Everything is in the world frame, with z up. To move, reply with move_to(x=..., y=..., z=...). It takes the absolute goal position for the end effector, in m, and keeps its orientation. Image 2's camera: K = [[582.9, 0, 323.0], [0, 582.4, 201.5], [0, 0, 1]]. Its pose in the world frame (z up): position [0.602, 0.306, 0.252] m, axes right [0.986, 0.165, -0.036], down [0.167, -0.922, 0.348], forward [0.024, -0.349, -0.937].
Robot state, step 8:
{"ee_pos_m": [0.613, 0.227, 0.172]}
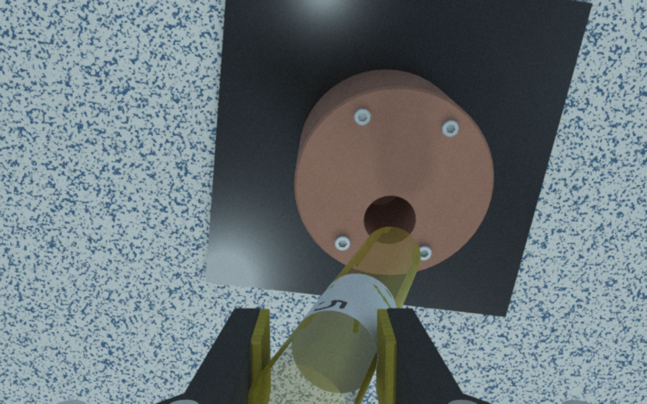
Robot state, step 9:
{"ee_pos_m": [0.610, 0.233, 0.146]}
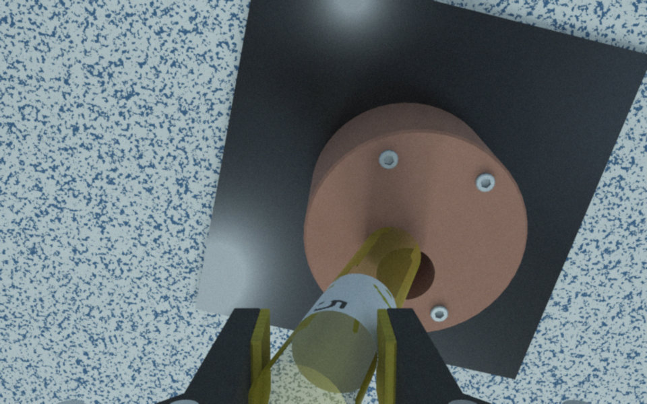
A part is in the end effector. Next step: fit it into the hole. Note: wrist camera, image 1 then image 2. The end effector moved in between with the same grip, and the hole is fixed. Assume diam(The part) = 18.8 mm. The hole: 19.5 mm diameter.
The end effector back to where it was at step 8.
move_to(x=0.613, y=0.227, z=0.172)
